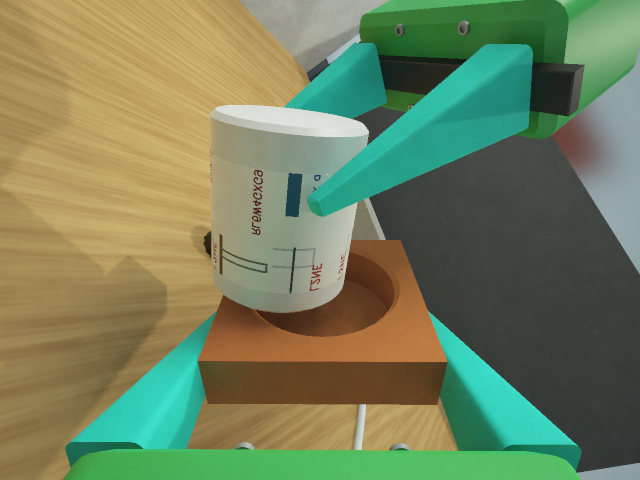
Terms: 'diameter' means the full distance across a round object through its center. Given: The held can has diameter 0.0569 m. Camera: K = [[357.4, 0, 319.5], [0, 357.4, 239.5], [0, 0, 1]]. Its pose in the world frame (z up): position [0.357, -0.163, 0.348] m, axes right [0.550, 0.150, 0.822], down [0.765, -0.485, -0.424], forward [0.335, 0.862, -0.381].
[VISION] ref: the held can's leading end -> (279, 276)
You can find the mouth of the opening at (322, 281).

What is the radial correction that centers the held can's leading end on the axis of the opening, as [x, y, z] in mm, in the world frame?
[10.3, 4.3, 15.4]
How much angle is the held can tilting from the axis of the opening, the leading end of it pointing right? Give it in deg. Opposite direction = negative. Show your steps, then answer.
Leading end at (279, 276)
50 mm back along its center line: (287, 164)
If it were straight, that would be at (271, 165)
The difference has a component of 16.1 px right
At about 2.66 px/mm, that's 16.1 / 2.66 = 6.1 mm
Its rear end leans asin(6.1 / 50) = 7° that way, so its leading end points left
Final answer: -7
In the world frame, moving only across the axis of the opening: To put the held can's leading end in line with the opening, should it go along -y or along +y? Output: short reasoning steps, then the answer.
Move right ≈ 19.0 mm, along [0.54, 0.21, 0.81]
Move farther from the camera ≈ 0.3 mm, along [-0.12, 0.98, -0.18]
y: 19.0 × 0.21 + 0.3 × 0.98 = 4.3 mm
Final answer: +y
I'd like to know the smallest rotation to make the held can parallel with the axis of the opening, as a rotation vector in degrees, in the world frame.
[3, -6, 4]
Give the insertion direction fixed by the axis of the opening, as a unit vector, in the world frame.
[0.83, 0.00, -0.55]
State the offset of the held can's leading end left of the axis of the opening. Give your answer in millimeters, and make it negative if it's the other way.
19.0
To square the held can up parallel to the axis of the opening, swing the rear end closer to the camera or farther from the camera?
Closer
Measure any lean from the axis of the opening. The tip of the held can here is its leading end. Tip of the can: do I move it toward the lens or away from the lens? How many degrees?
Away from the lens, 4°
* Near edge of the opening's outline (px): (328, 332)
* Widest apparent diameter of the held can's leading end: 122 px
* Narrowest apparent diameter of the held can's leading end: 64 px
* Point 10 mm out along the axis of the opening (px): (322, 262)
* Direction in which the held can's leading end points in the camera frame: [-0.11, 0.90, 0.42]
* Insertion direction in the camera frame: [0.00, 0.87, 0.49]
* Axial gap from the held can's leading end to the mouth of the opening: 4.1 mm
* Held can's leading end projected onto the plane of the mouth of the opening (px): (279, 283)
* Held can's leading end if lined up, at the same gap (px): (322, 274)
